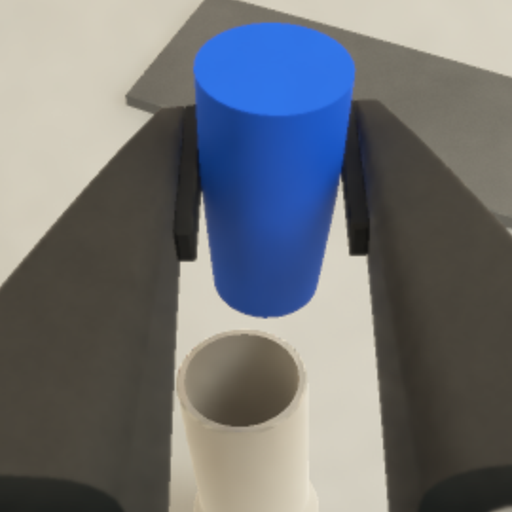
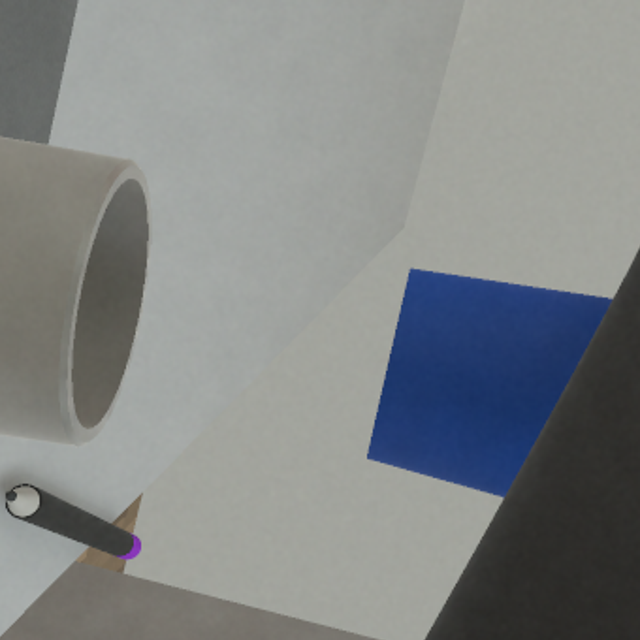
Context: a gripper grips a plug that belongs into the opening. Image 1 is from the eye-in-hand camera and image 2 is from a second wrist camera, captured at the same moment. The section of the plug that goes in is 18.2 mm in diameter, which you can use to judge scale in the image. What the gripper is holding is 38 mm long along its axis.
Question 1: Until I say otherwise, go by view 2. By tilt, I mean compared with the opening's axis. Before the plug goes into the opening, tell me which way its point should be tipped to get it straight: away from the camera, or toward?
Away

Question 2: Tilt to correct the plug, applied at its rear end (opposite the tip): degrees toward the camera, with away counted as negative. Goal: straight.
2.4°

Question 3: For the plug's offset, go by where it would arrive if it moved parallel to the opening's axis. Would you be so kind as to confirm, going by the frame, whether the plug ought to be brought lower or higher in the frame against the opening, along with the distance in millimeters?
Higher, 1.1 mm

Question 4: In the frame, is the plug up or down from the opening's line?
It's down from the line in the frame.

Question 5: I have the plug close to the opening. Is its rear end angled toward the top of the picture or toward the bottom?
Bottom

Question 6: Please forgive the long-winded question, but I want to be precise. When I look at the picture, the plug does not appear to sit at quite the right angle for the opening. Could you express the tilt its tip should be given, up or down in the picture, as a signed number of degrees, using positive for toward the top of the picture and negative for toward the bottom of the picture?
-3.1°

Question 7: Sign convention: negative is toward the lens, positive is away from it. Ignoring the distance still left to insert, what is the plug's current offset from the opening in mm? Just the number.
6.1

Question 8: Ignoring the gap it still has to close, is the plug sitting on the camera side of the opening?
No
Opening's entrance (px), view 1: (241,378)
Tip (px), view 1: (265,277)
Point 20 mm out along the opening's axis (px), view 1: (233,299)
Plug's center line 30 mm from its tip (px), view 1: (272,117)
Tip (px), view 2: (388,362)
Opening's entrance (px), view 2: (112,303)
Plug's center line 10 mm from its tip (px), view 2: (512,389)
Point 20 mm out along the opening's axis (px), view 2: (386,347)
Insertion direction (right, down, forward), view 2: [-0.98, -0.16, -0.12]
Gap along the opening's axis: 20.0 mm
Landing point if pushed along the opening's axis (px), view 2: (129,321)
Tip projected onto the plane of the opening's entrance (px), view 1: (270,358)

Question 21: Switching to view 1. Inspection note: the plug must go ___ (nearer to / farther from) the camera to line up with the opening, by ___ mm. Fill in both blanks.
Nearer to, 3.6 mm

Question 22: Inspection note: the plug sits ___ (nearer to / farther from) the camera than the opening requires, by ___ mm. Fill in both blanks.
Farther from, 3.6 mm
